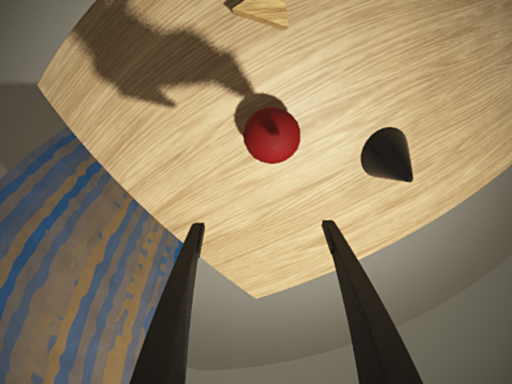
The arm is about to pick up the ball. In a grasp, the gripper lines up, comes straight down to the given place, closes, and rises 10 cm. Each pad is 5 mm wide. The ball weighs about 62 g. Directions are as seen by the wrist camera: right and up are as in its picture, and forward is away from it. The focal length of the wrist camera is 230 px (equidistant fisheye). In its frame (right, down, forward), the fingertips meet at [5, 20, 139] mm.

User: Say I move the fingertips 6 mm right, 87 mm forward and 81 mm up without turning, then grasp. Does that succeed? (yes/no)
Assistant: yes

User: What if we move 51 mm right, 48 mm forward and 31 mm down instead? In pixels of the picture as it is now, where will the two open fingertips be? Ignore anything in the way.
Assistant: [279, 254] and [359, 248]

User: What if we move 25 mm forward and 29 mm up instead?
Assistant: [212, 180] and [312, 179]

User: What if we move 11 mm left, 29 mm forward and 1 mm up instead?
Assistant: [199, 218] and [296, 216]

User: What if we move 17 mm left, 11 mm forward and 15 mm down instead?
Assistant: [185, 243] and [292, 242]

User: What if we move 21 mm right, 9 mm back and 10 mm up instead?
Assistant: [236, 209] and [357, 206]

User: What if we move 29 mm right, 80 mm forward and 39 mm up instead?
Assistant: [253, 171] and [327, 171]

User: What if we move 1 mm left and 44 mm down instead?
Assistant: [205, 290] and [316, 287]

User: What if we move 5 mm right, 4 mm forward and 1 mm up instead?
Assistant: [213, 222] and [326, 219]
